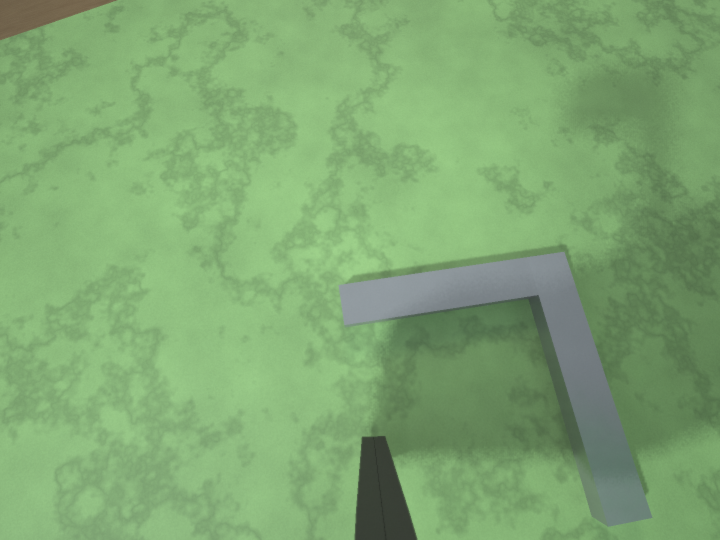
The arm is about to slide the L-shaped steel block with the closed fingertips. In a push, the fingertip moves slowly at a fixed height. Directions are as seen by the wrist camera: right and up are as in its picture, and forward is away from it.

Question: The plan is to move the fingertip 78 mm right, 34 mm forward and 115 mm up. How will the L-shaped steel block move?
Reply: It slides, and turns clockwise by about 45° (seen from above).

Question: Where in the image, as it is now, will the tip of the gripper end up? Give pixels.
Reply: [507, 218]
